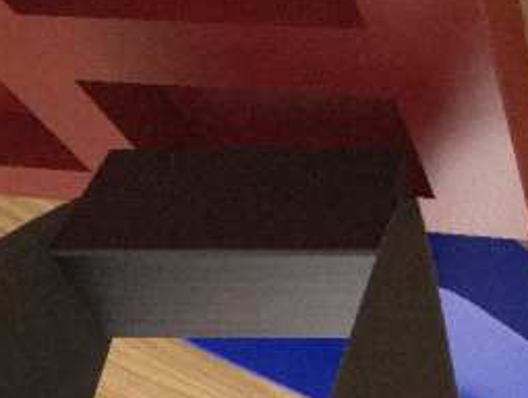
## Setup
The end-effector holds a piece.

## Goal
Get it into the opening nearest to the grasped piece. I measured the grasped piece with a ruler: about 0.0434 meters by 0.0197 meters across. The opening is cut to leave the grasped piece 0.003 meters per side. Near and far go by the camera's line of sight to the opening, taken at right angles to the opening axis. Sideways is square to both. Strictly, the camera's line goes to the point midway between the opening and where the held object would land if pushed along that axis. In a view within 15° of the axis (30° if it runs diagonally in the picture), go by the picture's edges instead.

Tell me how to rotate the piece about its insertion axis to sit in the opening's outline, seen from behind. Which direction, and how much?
Counterclockwise, 4 degrees
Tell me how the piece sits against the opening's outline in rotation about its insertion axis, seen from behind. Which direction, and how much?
Clockwise, 4 degrees
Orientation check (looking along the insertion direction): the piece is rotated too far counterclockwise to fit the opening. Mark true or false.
False
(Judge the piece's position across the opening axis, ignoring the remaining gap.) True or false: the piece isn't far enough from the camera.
False
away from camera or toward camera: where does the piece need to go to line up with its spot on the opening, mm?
toward camera, 5 mm
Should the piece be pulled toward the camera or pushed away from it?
pulled
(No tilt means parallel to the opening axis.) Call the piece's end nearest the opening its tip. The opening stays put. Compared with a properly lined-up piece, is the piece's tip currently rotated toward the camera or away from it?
The tip is rotated 14° away from the camera.
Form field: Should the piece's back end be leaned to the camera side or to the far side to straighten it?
The back end should be leaned 14° to the far side.
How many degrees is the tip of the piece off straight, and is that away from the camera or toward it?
14°, away from the camera
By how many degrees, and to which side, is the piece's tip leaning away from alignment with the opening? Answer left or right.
2 degrees, left
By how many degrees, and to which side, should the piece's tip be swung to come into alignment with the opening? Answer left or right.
2 degrees, right
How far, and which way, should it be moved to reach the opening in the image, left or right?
4 mm left
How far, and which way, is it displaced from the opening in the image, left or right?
4 mm right
